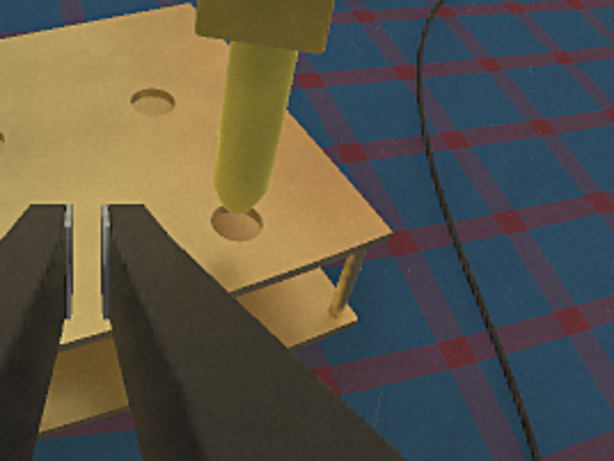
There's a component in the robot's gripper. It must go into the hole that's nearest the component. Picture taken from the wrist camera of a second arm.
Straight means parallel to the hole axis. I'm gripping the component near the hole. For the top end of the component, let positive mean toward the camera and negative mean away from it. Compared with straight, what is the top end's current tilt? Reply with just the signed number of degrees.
11

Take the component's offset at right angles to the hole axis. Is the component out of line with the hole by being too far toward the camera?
Yes

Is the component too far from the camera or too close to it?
Too close to the camera, by 7 mm.

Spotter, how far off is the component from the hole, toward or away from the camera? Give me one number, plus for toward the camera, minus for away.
+7 mm
